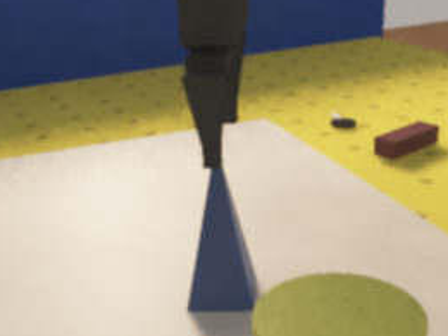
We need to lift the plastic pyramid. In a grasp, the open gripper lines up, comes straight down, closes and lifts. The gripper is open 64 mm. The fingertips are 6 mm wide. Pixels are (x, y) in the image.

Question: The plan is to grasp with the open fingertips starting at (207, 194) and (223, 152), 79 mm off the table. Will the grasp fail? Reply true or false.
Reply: false
